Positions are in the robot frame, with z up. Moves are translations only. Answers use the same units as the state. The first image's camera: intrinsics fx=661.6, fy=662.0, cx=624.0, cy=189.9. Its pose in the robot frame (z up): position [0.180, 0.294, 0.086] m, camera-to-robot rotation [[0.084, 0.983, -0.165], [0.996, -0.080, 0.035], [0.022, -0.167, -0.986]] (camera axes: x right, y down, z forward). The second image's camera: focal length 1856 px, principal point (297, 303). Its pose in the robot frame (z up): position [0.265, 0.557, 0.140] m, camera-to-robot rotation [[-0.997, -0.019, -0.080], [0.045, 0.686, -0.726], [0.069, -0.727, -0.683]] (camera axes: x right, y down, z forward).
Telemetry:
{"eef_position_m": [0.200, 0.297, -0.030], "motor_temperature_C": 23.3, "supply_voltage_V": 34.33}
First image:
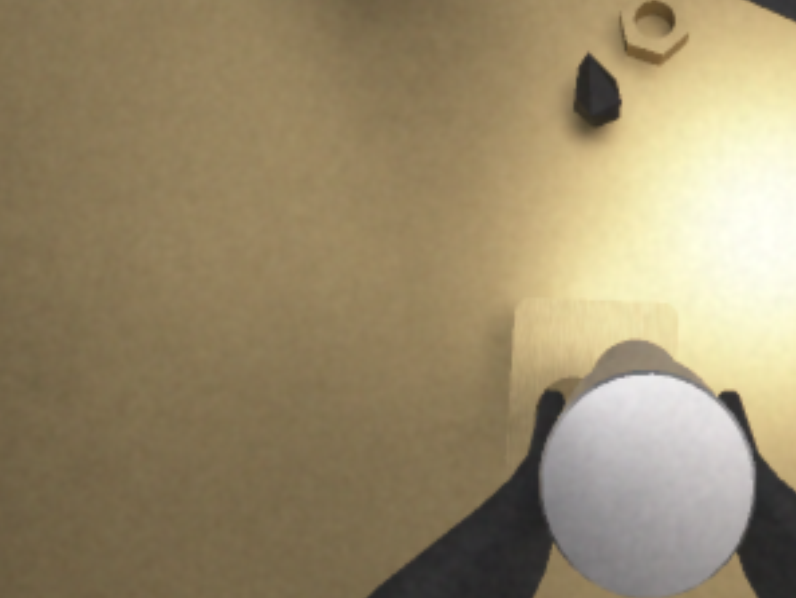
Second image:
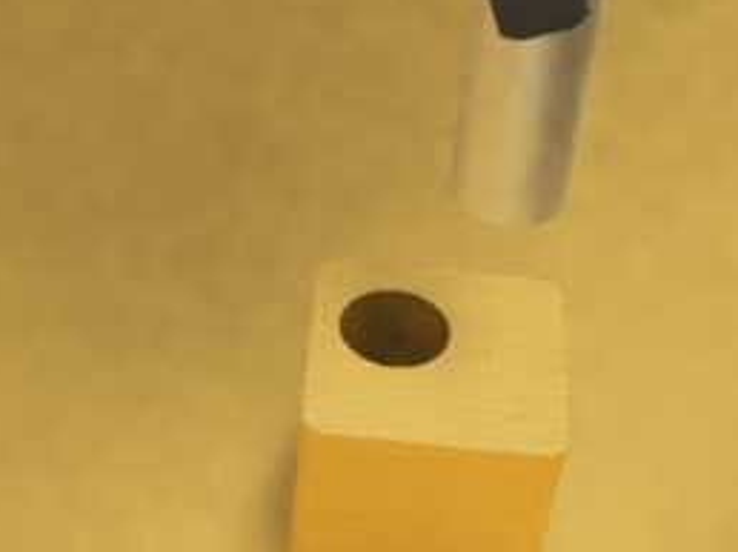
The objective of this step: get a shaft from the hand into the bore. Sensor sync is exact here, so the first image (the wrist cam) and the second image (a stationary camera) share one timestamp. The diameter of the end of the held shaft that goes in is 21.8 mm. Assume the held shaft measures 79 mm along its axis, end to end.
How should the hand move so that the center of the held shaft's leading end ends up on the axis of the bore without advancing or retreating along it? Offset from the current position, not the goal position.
[0.014, -0.019, 0.000]

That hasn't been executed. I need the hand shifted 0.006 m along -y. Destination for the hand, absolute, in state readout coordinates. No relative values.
[0.200, 0.291, -0.030]
